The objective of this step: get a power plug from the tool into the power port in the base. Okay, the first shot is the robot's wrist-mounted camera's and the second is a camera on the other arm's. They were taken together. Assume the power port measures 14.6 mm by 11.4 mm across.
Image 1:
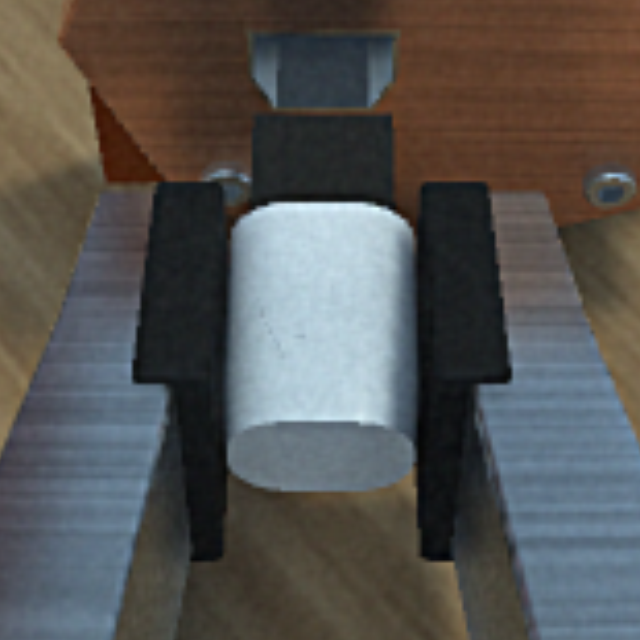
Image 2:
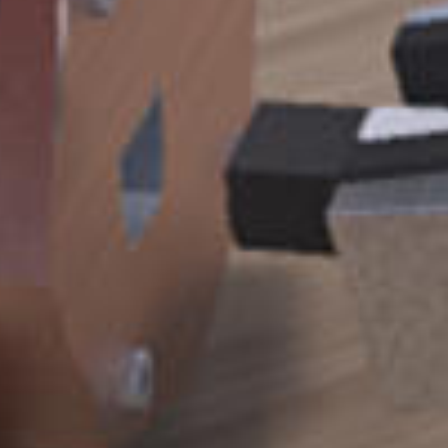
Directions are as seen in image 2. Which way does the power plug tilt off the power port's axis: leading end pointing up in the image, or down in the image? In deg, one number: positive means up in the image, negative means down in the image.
0
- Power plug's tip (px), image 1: x=323, y=146
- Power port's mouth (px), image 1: x=323, y=71
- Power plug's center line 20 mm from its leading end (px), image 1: x=321, y=308
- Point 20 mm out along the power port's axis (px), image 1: x=322, y=220
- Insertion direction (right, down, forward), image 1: [0.00, -0.84, 0.54]
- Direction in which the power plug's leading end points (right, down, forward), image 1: [0.01, -0.84, 0.54]
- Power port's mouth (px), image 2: x=144, y=171
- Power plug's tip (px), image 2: x=244, y=178
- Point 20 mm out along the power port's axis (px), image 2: x=337, y=185
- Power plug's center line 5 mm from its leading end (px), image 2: x=292, y=182
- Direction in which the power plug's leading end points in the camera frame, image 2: [-0.99, -0.06, 0.14]
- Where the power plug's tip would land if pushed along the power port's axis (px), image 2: x=144, y=171
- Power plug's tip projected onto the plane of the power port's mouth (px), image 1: x=323, y=71
